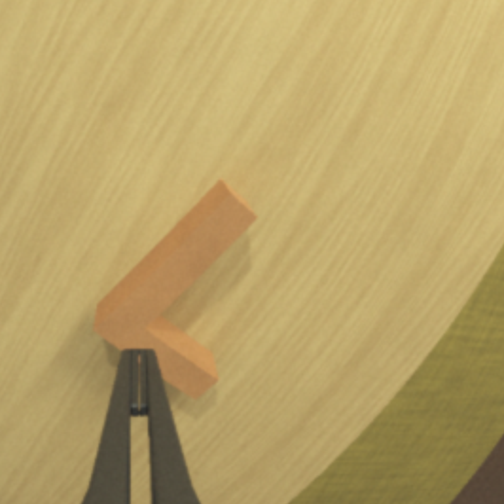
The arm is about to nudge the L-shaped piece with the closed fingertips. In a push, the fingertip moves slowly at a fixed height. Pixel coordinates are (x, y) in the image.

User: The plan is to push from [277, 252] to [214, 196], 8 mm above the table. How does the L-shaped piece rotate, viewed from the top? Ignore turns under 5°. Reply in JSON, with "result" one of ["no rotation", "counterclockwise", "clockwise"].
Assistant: {"result": "counterclockwise"}
